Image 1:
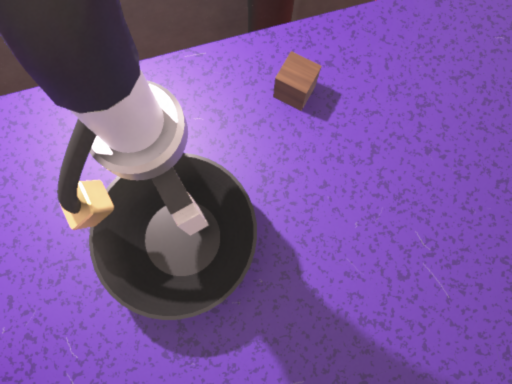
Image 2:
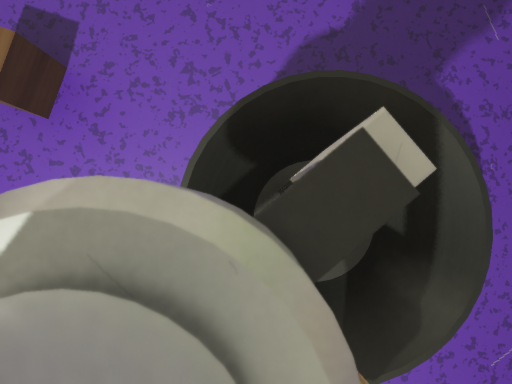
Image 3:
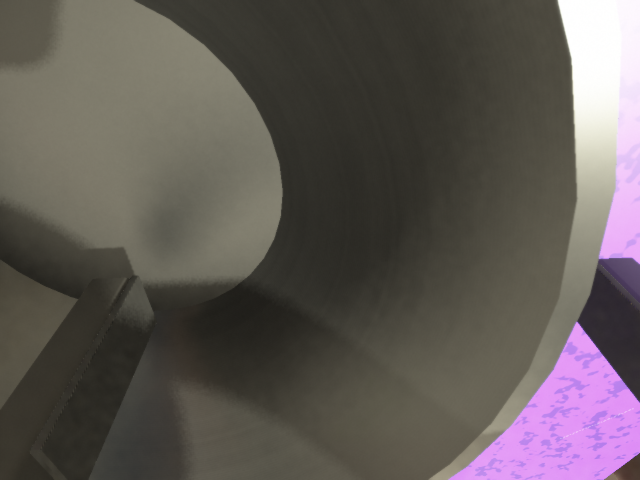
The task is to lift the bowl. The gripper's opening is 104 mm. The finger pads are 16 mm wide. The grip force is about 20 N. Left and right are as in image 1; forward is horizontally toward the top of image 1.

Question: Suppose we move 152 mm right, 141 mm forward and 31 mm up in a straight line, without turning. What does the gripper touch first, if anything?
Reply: The bowl
